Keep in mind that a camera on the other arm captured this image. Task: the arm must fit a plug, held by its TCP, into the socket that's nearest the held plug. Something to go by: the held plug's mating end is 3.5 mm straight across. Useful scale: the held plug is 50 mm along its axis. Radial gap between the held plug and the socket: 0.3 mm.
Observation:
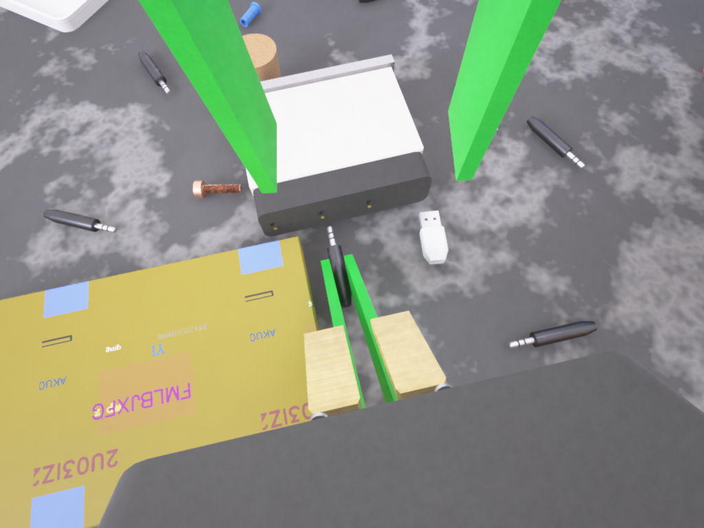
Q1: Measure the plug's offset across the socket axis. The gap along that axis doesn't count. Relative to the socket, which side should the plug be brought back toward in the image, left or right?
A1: Left
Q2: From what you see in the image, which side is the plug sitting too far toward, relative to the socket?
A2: The right
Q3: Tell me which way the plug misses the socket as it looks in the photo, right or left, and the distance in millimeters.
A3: Right, 2.1 millimeters
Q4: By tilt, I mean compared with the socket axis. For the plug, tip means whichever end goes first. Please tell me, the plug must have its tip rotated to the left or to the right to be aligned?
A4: To the left.
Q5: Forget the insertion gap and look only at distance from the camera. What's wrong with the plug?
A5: Too far from the camera.
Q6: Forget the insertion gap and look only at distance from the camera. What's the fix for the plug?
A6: Move it toward the camera.
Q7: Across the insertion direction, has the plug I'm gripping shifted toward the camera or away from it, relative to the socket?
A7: It has shifted away from the camera.
